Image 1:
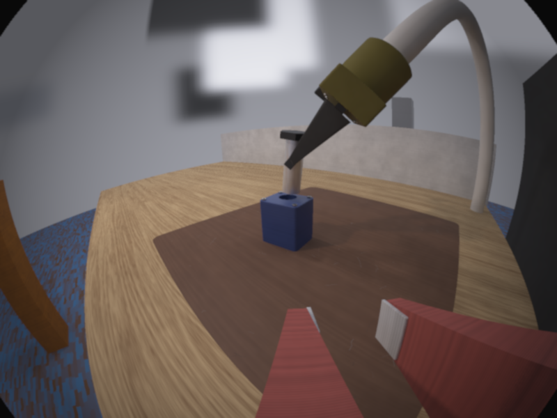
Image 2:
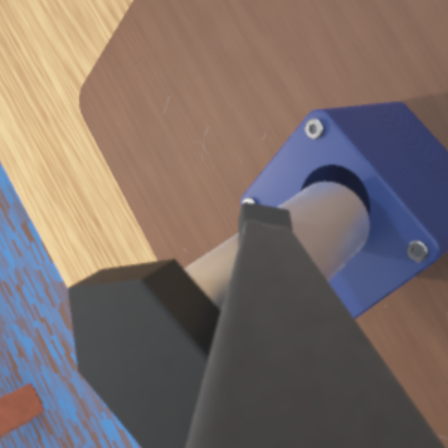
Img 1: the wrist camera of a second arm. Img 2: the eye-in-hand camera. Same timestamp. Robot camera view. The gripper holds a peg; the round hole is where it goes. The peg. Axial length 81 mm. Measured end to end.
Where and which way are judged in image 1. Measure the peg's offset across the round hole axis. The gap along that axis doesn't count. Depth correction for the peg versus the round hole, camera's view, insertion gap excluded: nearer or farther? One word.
farther
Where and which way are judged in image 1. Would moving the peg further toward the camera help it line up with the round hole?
No
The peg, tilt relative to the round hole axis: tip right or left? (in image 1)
Left
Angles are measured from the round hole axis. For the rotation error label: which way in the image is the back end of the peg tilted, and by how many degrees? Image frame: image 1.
Right, 6.0°
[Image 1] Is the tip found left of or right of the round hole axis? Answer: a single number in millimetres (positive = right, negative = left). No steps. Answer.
4.8
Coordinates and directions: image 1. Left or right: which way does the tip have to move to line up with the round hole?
Left
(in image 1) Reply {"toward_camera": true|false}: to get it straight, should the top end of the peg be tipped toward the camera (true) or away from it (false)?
{"toward_camera": false}
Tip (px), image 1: (291, 190)
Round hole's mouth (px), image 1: (287, 197)
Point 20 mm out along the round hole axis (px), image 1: (287, 183)
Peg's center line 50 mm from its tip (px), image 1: (294, 155)
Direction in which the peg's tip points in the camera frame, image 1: [-0.06, 0.87, 0.49]
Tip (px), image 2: (330, 221)
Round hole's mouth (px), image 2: (333, 204)
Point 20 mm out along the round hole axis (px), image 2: (298, 217)
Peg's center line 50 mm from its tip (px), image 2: (236, 298)
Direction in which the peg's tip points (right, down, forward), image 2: [0.56, -0.40, 0.72]
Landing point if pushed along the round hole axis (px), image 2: (344, 214)
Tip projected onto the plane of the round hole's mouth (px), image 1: (291, 197)
